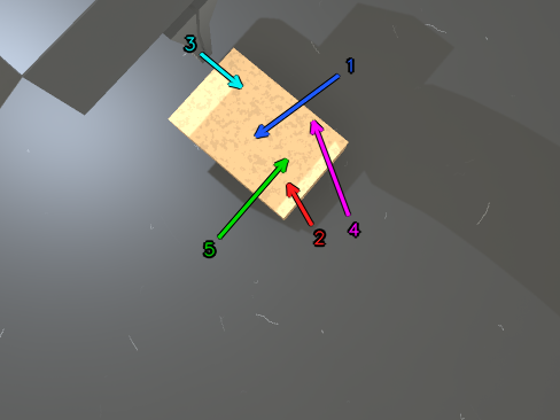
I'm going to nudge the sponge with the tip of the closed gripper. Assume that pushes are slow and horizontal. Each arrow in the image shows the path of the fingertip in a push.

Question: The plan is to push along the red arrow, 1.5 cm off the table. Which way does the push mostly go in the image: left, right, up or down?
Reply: up

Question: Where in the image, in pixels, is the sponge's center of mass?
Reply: (259, 135)

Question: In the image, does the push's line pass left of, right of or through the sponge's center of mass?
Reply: Through it

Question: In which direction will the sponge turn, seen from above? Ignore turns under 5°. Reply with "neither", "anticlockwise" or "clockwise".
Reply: neither
